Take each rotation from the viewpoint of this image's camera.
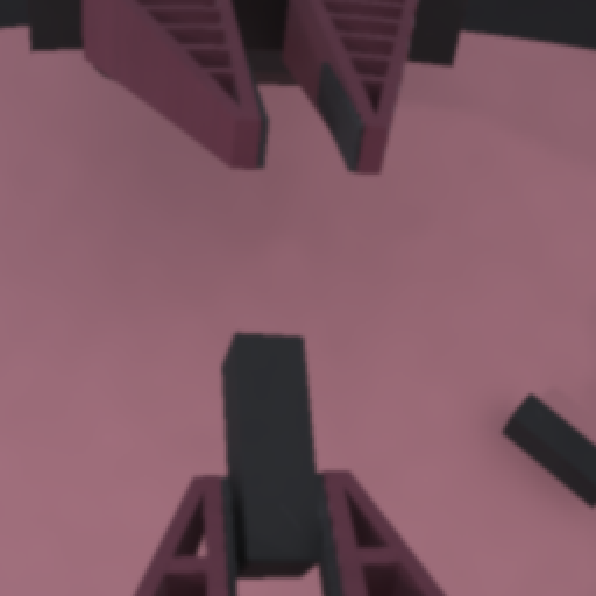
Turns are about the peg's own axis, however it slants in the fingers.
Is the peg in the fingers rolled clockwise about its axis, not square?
Yes
